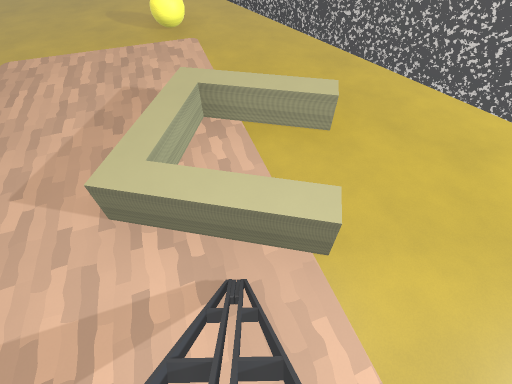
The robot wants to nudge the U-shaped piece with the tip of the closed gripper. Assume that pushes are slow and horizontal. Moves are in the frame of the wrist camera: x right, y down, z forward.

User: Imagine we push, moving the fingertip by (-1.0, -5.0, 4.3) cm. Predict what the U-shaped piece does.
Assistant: It slides along with almost no turn.
